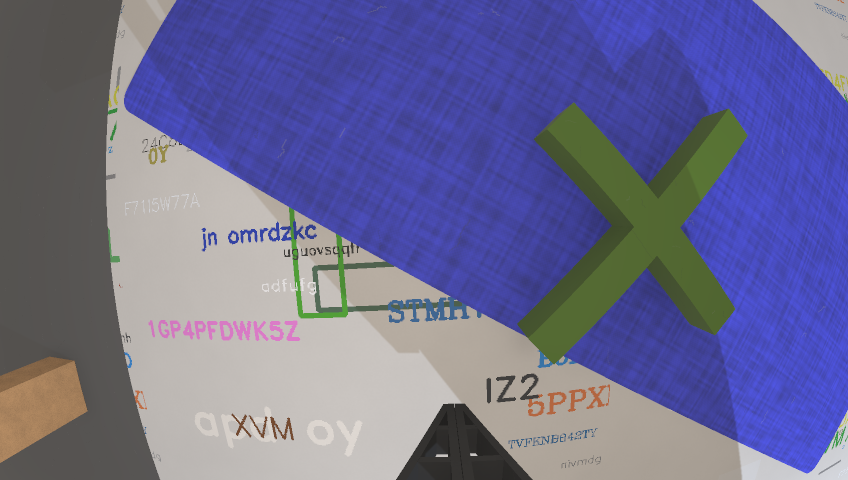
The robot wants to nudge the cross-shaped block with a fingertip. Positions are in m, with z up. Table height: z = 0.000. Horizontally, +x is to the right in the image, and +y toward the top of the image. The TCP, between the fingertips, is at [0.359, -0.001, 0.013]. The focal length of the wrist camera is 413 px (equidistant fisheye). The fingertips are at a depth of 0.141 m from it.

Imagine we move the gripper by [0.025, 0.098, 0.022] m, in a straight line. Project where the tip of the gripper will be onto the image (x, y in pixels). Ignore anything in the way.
[547, 123]

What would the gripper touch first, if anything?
Nothing
